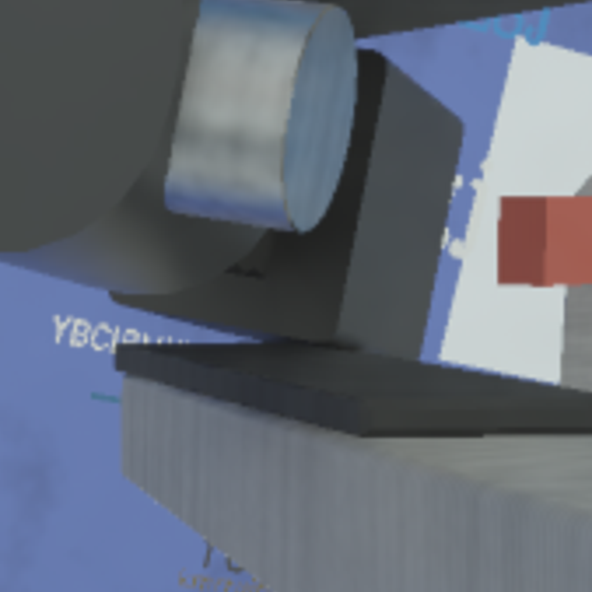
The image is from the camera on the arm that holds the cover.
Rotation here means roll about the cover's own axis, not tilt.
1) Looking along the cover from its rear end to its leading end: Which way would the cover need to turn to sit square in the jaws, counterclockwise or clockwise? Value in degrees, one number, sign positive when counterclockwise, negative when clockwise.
8
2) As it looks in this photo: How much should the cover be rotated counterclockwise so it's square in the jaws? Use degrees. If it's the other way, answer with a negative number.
8
